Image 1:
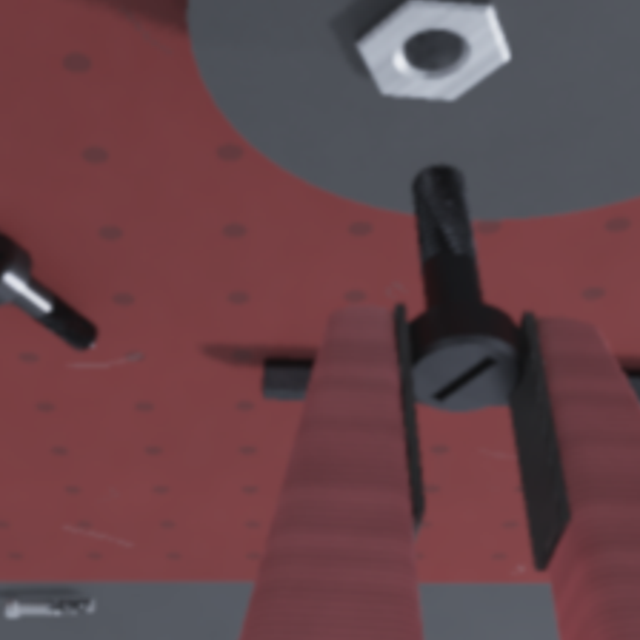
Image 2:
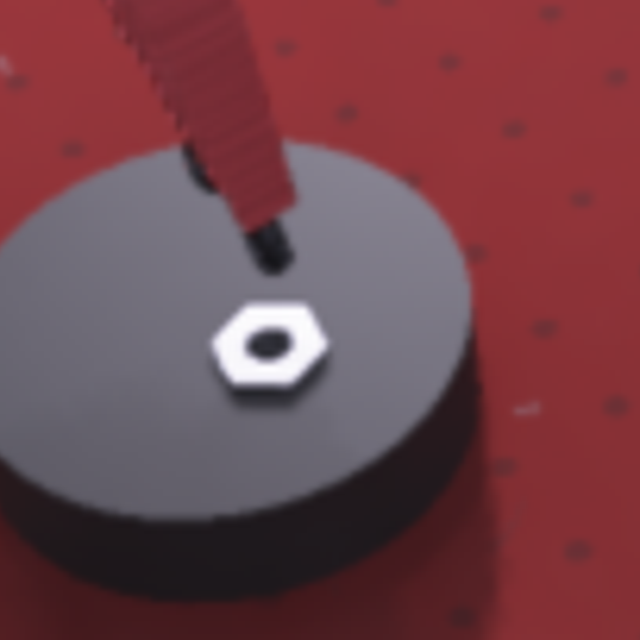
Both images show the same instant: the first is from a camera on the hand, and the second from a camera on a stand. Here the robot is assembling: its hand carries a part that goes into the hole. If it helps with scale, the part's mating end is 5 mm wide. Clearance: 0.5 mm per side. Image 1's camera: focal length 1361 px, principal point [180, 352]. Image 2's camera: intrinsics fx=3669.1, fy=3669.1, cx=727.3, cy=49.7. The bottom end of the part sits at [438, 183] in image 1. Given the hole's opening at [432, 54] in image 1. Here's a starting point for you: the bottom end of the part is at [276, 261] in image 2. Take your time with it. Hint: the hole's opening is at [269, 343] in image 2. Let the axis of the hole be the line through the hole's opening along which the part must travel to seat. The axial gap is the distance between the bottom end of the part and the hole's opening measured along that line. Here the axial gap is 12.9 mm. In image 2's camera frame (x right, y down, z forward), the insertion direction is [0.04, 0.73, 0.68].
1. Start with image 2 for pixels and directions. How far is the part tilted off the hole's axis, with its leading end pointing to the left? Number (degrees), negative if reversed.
-10

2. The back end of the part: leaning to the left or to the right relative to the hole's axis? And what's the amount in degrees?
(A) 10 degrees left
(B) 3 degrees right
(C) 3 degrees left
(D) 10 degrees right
A

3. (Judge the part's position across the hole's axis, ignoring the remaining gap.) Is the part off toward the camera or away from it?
away

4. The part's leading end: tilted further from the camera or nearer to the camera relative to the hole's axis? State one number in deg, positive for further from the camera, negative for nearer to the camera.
4

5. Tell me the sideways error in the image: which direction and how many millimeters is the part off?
Right, 2.6 mm

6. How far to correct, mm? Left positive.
2.6 mm
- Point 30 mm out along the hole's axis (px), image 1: [456, 328]
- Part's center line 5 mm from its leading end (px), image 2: [264, 236]
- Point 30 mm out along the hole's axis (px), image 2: [237, 170]
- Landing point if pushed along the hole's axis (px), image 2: [289, 333]
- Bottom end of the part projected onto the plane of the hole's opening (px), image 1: [429, 75]

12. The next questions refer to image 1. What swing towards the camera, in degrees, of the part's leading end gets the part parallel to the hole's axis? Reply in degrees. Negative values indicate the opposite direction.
10

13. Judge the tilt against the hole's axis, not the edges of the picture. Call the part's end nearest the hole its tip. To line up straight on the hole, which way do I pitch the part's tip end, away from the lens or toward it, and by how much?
Toward the lens, 10°

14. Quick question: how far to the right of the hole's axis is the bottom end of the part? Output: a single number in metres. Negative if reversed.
-0.0005

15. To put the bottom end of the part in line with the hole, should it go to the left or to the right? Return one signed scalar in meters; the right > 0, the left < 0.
0.0005
